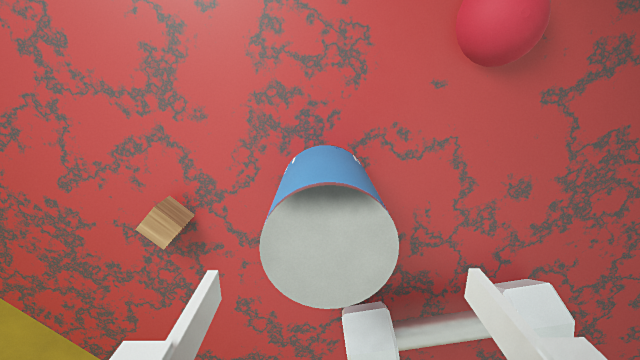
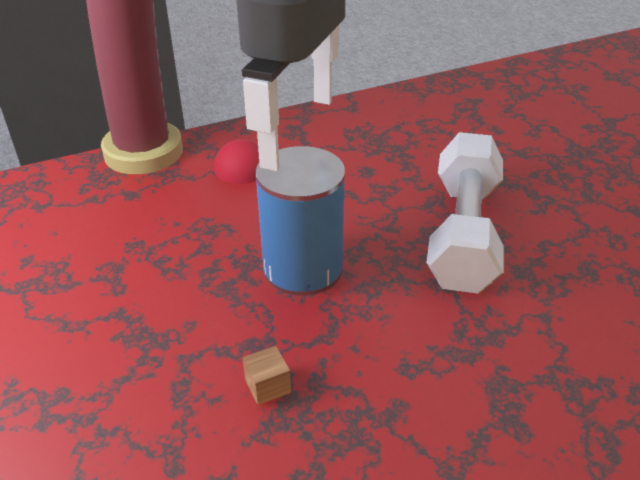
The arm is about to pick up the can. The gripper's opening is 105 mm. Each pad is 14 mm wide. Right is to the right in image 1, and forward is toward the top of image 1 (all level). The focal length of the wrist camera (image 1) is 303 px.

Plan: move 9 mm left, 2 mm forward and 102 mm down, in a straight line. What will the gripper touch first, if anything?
Nothing

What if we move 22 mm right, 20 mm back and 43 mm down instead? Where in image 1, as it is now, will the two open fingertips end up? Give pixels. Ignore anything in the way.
(283, 267) and (464, 265)

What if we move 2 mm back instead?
(220, 289) and (465, 287)

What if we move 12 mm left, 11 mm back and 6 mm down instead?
(199, 297) and (429, 295)

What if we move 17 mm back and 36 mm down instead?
(243, 270) and (432, 269)

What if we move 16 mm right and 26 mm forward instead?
(253, 228) and (514, 226)

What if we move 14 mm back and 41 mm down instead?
(244, 259) and (429, 258)

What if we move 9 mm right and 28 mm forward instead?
(234, 223) and (497, 221)

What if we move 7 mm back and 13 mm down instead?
(230, 278) and (451, 276)
